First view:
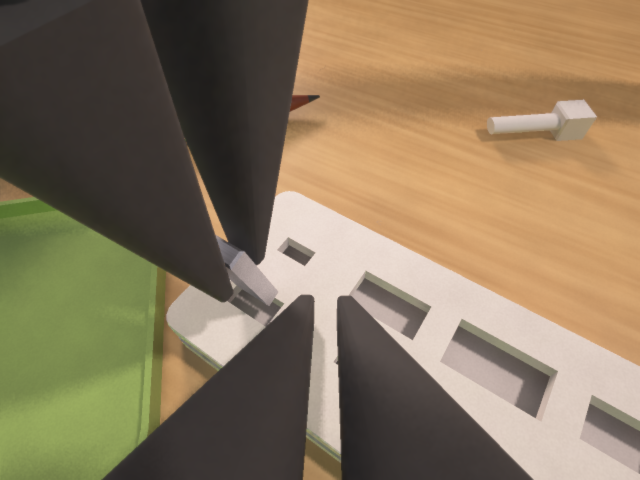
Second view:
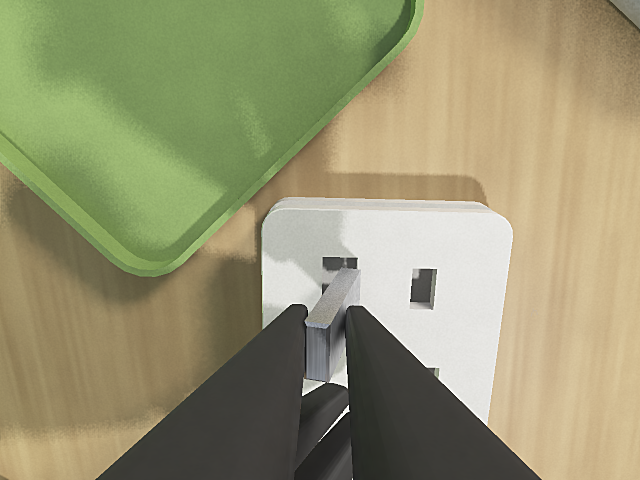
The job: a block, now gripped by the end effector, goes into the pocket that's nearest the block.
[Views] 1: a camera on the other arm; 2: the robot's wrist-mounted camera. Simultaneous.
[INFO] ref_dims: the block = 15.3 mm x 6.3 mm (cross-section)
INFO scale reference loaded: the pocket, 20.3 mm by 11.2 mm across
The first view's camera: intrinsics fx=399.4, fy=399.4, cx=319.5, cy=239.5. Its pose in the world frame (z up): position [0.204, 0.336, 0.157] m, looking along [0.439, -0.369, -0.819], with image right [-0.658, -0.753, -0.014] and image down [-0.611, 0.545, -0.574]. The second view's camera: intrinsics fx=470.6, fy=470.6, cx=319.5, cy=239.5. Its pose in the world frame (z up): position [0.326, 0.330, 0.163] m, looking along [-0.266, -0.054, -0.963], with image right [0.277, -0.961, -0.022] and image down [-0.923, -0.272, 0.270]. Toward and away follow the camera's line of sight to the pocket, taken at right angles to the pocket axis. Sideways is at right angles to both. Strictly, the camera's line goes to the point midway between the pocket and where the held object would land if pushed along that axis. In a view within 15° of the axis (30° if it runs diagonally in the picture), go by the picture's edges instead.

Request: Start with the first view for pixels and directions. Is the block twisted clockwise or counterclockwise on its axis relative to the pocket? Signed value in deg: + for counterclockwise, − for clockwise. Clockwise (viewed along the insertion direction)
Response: 0

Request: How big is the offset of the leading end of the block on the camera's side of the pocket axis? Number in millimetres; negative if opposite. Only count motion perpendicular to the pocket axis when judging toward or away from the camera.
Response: -2

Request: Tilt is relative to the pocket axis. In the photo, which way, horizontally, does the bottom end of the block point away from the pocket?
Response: Right

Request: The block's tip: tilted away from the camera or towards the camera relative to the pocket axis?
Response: Away
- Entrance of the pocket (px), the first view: [254, 301]
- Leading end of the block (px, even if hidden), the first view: [258, 289]
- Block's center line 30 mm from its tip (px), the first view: [230, 261]
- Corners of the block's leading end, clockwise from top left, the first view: [247, 275], [276, 293], [269, 303], [240, 285]
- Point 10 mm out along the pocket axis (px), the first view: [250, 288]
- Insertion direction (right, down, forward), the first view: [0.01, 0.57, 0.82]
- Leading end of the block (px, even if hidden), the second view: [350, 290]
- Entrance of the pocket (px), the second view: [339, 286]
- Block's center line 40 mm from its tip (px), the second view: [318, 350]
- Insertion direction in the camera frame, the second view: [0.02, -0.27, 0.96]
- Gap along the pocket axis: 4 mm
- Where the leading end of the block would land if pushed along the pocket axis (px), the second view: [350, 286]
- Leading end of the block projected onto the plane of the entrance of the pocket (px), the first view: [259, 293]
